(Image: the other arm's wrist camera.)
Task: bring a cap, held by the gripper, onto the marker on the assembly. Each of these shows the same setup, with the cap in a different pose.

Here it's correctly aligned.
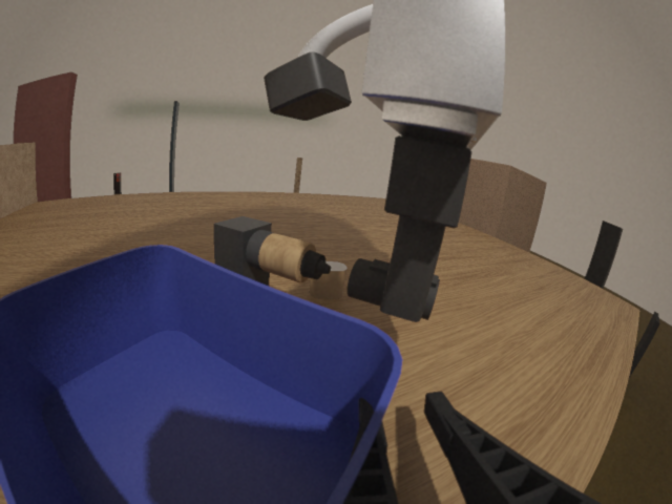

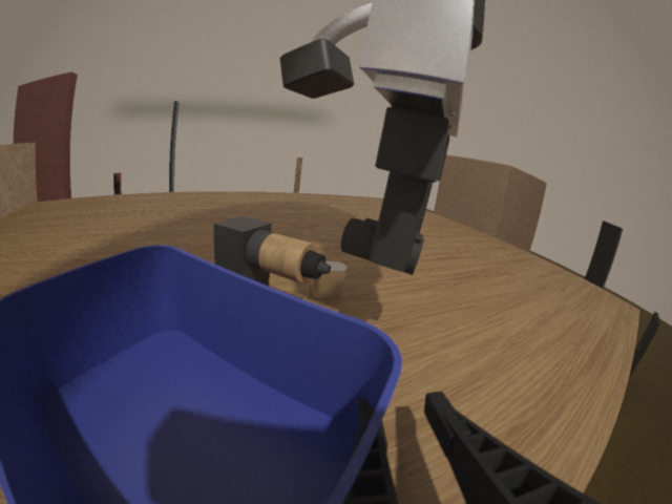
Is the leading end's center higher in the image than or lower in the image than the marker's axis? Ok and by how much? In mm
higher, 22 mm
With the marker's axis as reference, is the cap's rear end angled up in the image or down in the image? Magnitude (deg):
down, 4°
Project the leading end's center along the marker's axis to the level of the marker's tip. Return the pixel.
[346, 234]

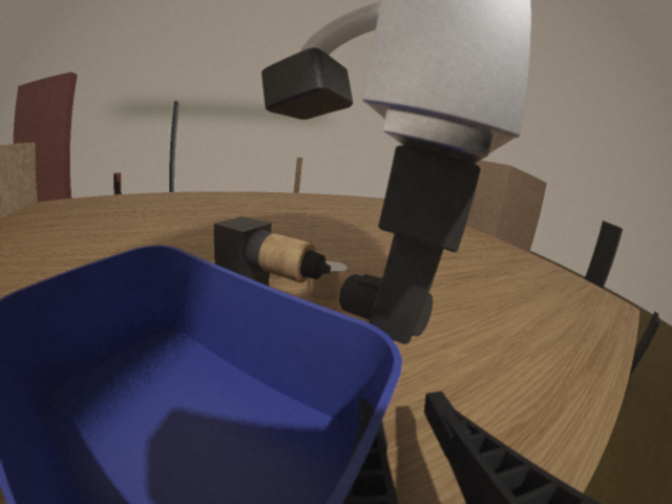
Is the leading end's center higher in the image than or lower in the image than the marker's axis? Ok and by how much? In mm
lower, 9 mm
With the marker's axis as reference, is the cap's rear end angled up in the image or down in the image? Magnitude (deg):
0°
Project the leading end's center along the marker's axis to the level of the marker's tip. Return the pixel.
[327, 285]

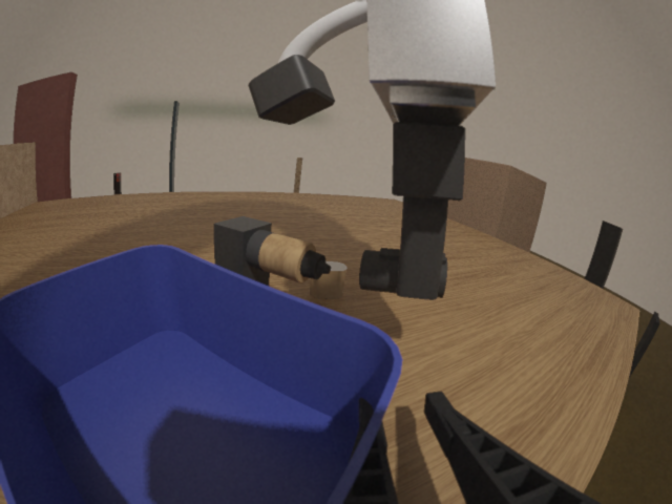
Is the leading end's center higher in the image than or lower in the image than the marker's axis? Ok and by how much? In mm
higher, 5 mm
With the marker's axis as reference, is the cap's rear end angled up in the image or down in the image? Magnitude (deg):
up, 9°
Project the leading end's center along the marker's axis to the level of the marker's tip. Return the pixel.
[333, 261]

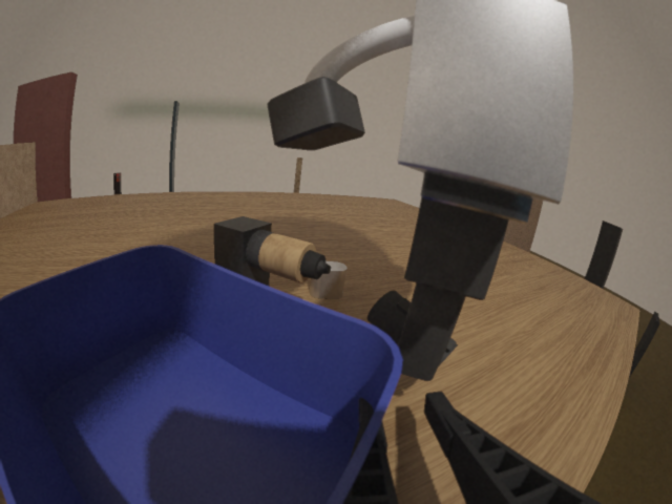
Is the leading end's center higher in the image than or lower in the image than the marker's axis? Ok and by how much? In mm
lower, 10 mm
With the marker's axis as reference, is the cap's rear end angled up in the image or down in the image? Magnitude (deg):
down, 24°
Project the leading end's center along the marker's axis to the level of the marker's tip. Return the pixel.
[325, 288]
